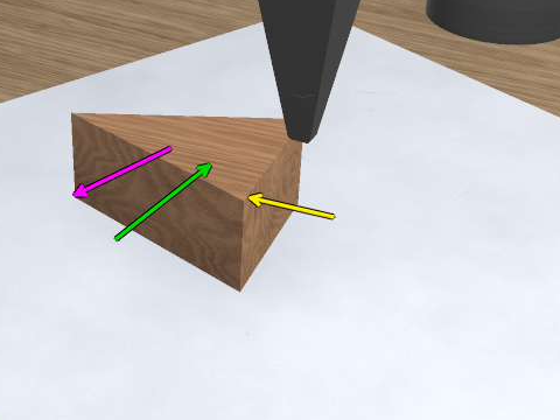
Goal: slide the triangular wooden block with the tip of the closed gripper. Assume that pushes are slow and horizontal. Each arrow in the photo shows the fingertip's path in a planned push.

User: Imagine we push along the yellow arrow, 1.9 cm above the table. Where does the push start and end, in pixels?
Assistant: From (332, 216) to (250, 197)

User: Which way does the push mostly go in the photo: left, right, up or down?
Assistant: left

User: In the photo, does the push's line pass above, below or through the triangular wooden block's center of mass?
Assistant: Through it

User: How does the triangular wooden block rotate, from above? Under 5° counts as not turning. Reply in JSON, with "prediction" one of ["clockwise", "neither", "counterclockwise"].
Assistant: {"prediction": "neither"}
